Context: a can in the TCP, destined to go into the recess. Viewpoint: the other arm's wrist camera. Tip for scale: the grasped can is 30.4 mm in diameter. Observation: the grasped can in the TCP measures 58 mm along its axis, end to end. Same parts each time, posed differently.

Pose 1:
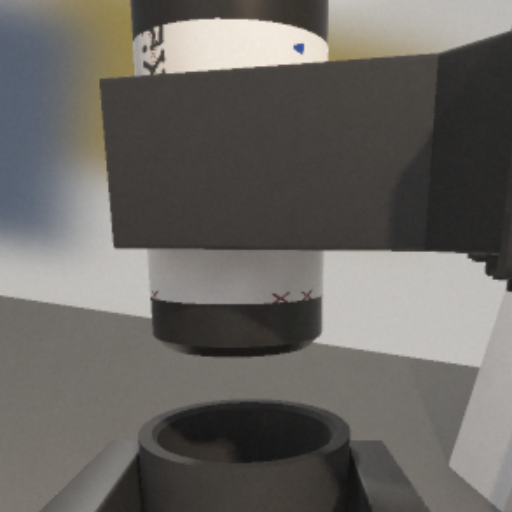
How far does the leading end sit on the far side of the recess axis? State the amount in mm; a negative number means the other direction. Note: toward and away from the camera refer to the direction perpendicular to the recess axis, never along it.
-1.3
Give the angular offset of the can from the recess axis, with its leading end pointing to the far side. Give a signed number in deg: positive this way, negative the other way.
0
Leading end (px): (238, 342)
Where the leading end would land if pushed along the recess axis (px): (240, 430)

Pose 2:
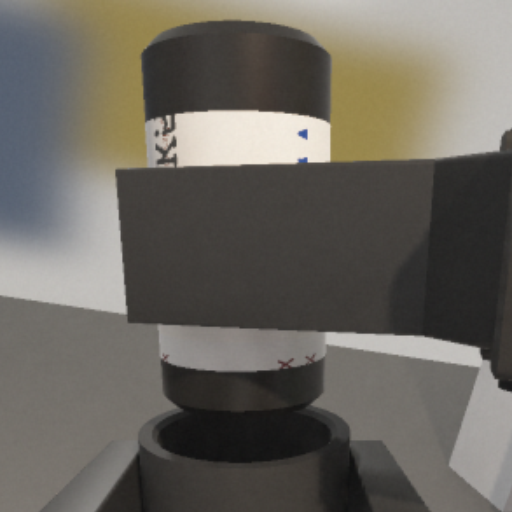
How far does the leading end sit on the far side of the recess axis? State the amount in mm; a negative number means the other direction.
0.0
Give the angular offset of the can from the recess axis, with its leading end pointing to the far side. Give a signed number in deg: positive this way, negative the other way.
0
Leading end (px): (244, 397)
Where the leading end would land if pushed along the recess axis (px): (245, 428)

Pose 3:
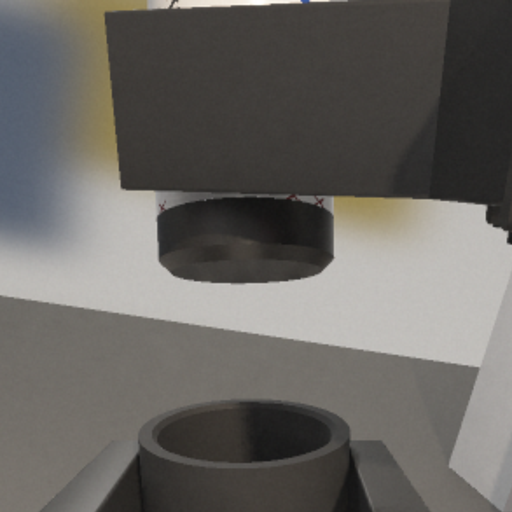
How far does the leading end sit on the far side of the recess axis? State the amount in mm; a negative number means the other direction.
-2.1
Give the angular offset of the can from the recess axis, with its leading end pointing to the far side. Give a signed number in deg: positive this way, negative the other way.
-13
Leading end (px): (247, 272)
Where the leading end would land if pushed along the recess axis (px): (250, 431)
